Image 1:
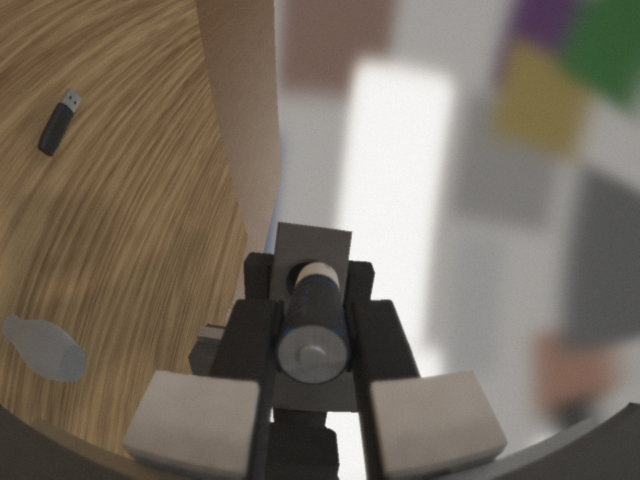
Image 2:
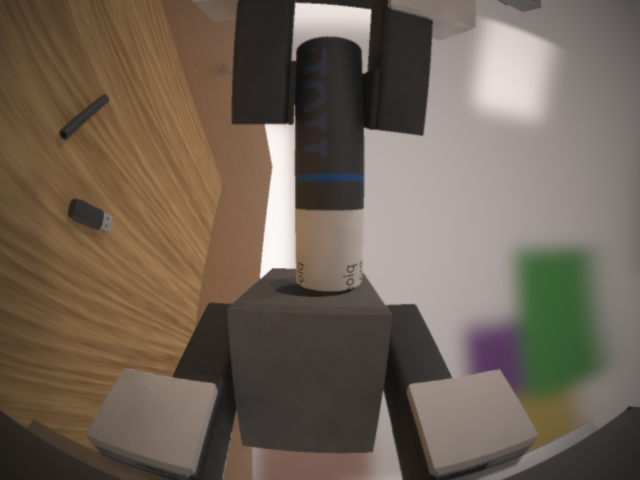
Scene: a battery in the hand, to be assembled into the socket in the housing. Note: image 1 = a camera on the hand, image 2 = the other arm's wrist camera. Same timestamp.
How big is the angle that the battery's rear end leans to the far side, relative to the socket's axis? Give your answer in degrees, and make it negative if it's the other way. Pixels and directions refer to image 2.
-6
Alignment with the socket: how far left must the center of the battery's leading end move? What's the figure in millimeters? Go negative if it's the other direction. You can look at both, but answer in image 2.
4.8
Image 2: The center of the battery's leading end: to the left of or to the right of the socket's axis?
right
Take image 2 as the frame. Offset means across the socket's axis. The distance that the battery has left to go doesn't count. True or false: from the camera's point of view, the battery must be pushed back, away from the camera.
False
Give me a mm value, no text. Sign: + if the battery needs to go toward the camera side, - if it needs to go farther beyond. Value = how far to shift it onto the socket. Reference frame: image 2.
1.7
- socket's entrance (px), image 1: (306, 283)
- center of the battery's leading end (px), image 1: (317, 281)
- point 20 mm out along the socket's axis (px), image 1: (305, 293)
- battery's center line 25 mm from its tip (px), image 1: (316, 300)
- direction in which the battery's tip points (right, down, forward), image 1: [0.01, -0.13, 0.99]
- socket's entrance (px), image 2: (311, 285)
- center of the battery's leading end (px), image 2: (329, 280)
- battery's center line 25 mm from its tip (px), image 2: (329, 189)
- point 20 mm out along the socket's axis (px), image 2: (313, 211)
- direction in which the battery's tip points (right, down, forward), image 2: [0.00, 0.98, 0.17]
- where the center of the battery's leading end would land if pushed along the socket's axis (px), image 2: (329, 284)
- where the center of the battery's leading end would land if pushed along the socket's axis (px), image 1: (317, 281)
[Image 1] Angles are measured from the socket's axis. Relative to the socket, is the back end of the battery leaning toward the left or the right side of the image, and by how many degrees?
Toward the left side, 2 degrees
